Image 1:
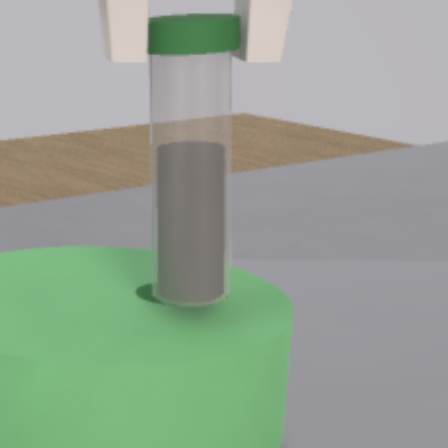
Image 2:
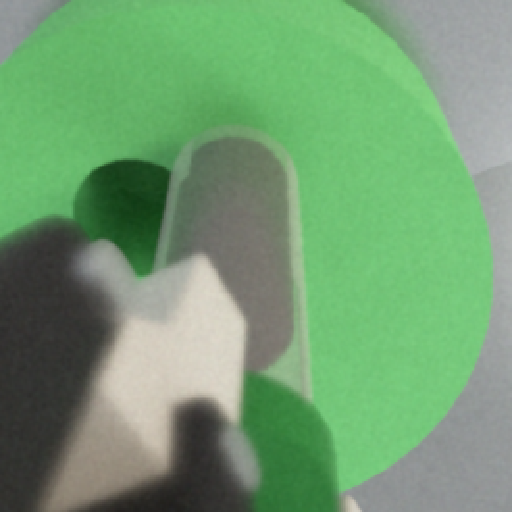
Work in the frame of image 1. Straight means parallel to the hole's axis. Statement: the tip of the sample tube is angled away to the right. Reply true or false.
true

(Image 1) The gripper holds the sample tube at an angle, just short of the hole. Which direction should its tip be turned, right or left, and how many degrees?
Left, 3 degrees

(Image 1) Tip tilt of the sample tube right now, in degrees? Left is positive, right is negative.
-3°

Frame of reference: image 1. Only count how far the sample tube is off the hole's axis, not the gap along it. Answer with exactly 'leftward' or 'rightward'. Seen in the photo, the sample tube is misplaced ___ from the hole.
rightward

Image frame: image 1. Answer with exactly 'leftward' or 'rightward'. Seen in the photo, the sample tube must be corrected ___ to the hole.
leftward

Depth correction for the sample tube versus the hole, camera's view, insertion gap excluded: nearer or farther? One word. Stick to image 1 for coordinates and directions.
farther

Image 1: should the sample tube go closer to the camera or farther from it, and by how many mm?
farther from the camera, 19 mm
